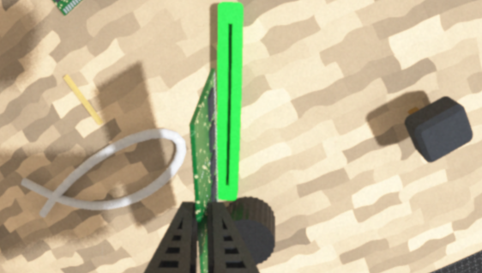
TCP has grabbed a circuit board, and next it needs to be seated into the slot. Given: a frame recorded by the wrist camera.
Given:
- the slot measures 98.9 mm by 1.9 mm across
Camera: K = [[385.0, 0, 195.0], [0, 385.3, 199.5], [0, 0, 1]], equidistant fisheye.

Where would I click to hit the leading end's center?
(215, 167)

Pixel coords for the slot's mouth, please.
(228, 109)

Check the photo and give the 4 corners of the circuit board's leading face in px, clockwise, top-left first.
(211, 73), (215, 74), (218, 234), (215, 234)

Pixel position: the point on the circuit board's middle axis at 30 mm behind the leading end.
(204, 215)

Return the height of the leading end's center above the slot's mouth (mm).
57.0 mm

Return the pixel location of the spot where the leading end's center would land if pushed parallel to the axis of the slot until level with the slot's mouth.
(228, 128)

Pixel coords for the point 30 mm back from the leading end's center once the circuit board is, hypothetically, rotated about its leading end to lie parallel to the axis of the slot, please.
(205, 199)

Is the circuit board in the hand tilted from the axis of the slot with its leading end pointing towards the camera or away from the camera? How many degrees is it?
towards, 16 deg

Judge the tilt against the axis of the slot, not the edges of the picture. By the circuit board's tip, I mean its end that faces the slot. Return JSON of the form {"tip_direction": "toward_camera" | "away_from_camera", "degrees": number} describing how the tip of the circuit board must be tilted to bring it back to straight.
{"tip_direction": "away_from_camera", "degrees": 16}

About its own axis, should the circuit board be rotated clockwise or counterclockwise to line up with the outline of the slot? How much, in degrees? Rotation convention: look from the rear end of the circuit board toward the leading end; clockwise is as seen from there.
counterclockwise, 1 deg

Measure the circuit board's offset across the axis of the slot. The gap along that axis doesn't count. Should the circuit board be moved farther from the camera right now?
No

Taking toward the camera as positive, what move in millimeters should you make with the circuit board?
11.0 mm
